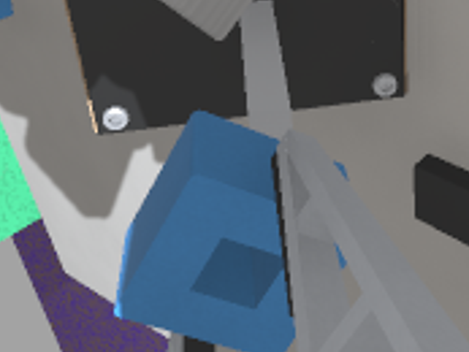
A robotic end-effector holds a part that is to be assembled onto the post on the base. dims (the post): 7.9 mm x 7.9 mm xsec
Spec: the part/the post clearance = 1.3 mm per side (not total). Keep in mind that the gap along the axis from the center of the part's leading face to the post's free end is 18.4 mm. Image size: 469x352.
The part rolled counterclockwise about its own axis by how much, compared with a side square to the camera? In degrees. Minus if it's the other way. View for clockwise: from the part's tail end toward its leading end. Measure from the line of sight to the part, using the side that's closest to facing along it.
-29
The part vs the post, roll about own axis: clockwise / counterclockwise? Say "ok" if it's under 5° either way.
clockwise
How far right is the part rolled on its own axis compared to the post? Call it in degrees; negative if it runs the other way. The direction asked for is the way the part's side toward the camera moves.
33
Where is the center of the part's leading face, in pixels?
(235, 200)
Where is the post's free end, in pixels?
(271, 128)
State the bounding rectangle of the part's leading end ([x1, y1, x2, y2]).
[123, 106, 348, 282]
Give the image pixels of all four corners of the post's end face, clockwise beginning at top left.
(247, 113), (290, 107), (293, 142), (251, 147)
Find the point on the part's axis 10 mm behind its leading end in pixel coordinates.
(237, 245)
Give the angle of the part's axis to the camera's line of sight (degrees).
39
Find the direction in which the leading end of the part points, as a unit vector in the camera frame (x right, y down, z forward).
[-0.13, -0.41, 0.90]
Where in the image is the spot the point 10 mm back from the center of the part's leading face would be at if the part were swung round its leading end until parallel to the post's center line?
(237, 246)
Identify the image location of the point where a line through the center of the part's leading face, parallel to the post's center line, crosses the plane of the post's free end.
(232, 132)
